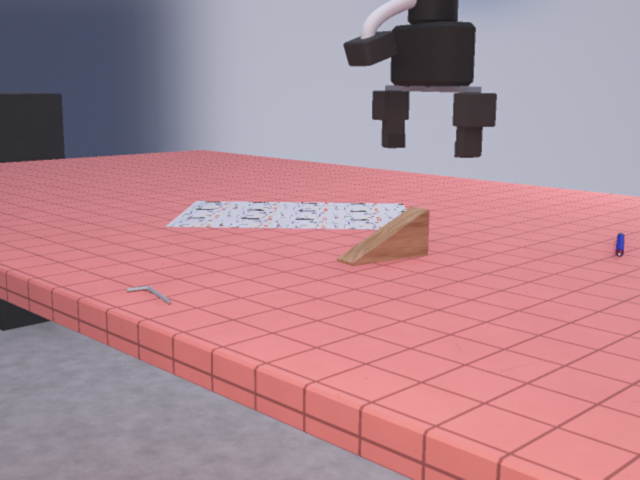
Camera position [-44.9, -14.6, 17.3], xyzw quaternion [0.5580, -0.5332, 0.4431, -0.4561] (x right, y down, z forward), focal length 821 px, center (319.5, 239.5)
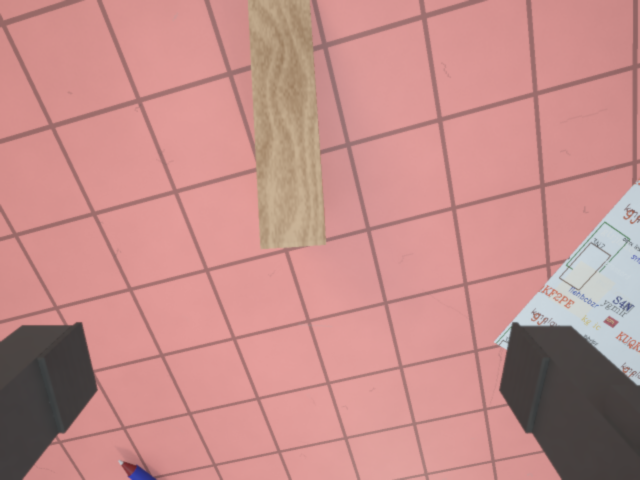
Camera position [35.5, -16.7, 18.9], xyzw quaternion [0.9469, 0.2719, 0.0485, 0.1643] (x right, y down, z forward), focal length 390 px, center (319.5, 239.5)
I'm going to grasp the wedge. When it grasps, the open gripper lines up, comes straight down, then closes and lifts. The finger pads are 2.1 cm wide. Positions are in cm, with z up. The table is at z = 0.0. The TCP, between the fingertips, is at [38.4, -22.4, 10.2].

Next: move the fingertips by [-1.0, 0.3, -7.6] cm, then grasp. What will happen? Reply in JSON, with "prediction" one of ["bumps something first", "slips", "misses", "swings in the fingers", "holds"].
{"prediction": "holds"}
